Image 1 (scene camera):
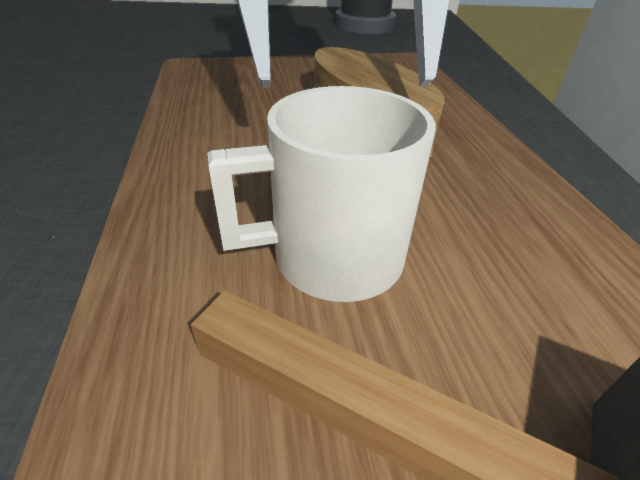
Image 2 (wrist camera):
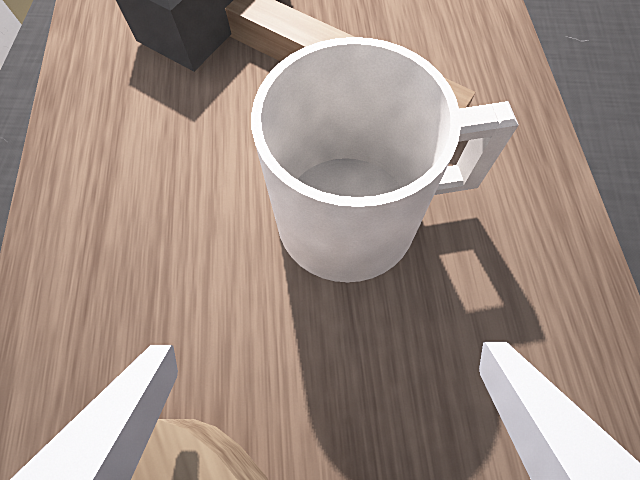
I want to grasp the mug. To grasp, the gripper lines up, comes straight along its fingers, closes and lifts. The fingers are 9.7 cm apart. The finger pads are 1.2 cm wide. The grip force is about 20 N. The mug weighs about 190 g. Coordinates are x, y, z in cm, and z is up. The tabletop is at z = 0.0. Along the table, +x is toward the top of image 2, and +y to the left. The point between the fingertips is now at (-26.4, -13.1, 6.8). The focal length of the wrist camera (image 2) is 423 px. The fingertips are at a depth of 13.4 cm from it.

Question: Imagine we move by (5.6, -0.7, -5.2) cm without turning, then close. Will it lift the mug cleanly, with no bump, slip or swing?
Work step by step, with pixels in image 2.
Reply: Open fingertips: (240, 253) and (441, 251)
Their height above the table: 1.6 cm
Way in: clear.
The fingers overlap it by 2.1 cm from their tips.
They meet a corner or a slope.
That's too steep for friction to hold.
Answer: No.
